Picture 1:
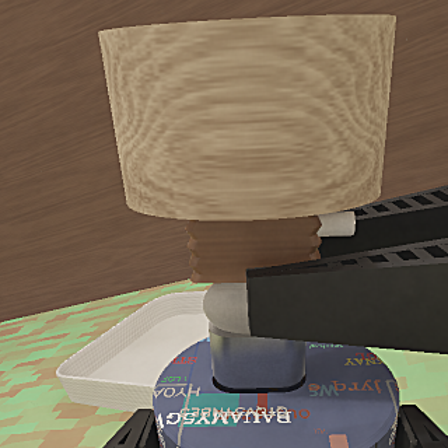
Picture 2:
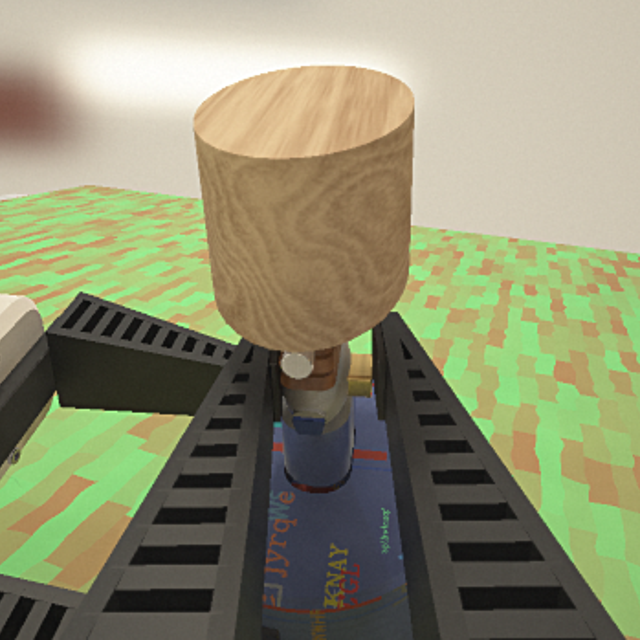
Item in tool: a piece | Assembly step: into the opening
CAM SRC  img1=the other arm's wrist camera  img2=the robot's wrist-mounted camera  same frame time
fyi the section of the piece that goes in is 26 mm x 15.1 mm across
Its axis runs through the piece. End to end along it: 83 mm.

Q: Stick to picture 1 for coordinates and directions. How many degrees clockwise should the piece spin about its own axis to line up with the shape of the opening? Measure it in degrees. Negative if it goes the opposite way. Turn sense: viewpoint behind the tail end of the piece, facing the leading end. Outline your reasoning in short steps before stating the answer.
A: Across its leading end, its midline runs from [215, 373] to [303, 372]
Matched to the opening, that would run from [215, 373] to [303, 372]
So it's rolled about 0°
Final answer: 0
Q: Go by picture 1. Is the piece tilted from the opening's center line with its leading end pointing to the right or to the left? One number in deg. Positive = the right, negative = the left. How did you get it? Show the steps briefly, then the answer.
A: Leading end at [259, 372]
50 mm back along its center line: [252, 193]
If it were straight, that would be at [251, 193]
The difference has a component of 0.4 px to the right
At about 4.33 px/mm, that's 0.4 / 4.33 = 0.1 mm
Its tail end leans asin(0.1 / 50) = 0° that way
Final answer: 0
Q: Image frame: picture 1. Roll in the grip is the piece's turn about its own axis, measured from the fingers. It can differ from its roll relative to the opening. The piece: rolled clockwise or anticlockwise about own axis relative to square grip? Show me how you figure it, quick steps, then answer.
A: Across its leading end, its midline runs from [215, 373] to [303, 372]
Square in the fingers, that would run from [215, 377] to [302, 368]
So it's rolled about 8° clockwise
Final answer: clockwise
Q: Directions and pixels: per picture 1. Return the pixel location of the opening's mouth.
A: [258, 376]
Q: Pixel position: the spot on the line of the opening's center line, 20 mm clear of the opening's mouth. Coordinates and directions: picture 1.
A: [256, 313]
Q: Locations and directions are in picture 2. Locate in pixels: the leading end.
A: [321, 443]
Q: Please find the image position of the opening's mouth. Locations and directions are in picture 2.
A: [320, 447]
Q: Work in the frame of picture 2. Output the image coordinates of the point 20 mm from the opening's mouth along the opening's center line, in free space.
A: [318, 380]
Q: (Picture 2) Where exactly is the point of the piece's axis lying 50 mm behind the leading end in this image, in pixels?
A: [313, 259]
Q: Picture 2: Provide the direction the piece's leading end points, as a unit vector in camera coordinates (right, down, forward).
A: [0.05, 0.90, 0.43]
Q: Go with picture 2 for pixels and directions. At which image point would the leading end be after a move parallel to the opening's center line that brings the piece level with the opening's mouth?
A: [321, 447]
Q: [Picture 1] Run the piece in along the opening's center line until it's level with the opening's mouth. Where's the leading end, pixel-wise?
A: [259, 376]
